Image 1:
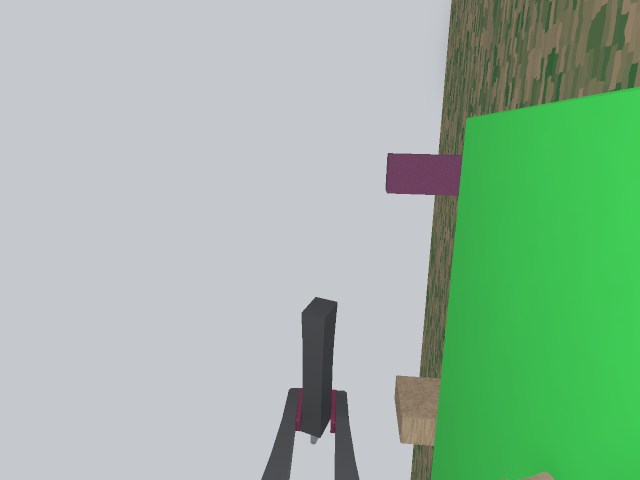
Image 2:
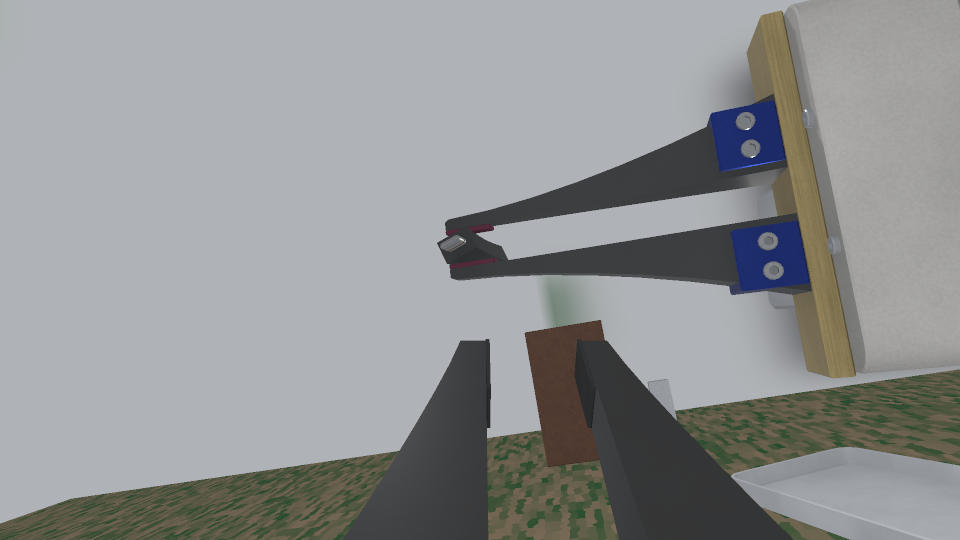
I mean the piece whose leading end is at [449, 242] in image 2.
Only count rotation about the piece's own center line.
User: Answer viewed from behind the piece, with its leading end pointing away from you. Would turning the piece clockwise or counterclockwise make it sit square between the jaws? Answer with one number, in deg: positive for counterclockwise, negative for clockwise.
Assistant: +20.1
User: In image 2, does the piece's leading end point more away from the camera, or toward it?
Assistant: toward
